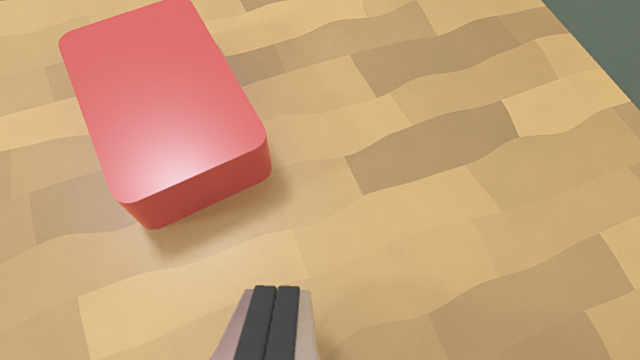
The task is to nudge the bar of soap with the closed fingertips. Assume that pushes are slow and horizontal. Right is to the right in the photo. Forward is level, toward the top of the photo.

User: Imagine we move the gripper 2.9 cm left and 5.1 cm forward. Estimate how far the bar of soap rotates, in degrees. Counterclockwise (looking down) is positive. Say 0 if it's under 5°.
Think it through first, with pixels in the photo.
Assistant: The push goes from (277, 325) to (199, 170).
In the photo, it goes mostly up.
The center of mass is at (166, 105).
The push's line passes through the center of mass.
Pushing up, through the center of mass, slides it with almost no turn.
Answer: 0

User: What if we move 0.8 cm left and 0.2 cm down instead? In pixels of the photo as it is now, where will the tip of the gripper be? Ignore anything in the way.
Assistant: (250, 326)
